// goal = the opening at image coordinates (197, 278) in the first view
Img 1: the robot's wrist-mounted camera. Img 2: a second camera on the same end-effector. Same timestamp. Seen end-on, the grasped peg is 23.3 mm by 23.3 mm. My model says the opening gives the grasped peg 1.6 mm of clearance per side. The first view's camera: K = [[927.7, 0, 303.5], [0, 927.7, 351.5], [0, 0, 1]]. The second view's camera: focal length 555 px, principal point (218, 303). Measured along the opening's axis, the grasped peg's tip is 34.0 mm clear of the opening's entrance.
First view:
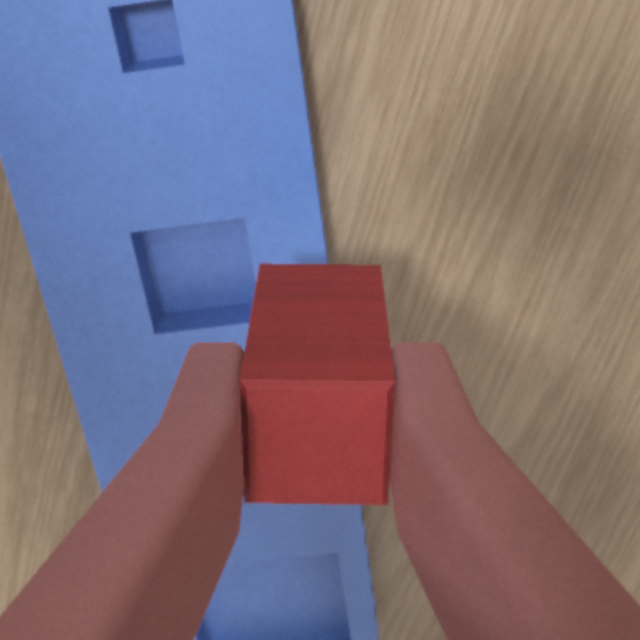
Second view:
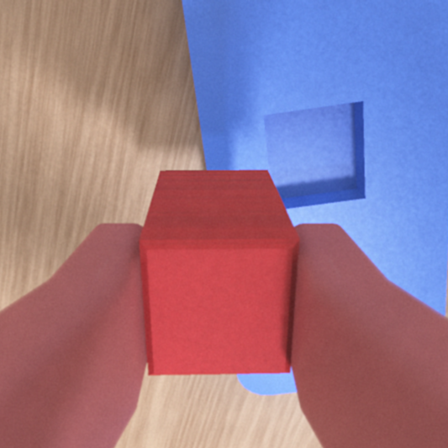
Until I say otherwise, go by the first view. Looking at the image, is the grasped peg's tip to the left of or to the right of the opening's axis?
right

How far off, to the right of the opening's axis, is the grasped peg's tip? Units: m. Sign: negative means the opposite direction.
0.0269

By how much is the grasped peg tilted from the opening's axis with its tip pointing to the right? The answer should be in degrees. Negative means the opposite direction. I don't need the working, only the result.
1

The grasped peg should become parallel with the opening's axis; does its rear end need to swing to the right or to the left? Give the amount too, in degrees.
1 degree right

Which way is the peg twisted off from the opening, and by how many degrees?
Clockwise, 8°

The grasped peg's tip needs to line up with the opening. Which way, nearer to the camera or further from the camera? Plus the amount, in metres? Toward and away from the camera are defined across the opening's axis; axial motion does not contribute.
0.0105 m further

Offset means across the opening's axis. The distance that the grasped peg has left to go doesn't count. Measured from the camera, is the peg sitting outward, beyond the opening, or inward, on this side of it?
Inward

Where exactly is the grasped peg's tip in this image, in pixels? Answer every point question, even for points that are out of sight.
(319, 316)

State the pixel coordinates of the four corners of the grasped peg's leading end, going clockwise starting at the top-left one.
(265, 266), (374, 267), (370, 362), (267, 361)

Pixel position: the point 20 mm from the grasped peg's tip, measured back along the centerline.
(318, 365)

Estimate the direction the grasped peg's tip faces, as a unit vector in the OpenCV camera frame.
[0.03, -0.48, 0.88]

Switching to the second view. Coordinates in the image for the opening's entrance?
(316, 158)

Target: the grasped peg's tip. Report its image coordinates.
(214, 220)

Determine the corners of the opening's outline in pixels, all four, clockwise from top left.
(263, 115), (363, 100), (365, 198), (272, 210)

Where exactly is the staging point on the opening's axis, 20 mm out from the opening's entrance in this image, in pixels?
(329, 174)

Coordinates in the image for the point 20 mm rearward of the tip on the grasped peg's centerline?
(216, 252)

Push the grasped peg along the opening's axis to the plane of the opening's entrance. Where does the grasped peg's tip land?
(215, 183)

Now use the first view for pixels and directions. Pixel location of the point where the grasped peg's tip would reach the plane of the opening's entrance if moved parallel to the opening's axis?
(317, 249)

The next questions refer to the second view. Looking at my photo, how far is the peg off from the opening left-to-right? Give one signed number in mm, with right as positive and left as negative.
-28.0 mm

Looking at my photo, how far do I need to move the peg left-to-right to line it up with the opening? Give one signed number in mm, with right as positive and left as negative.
+28.0 mm
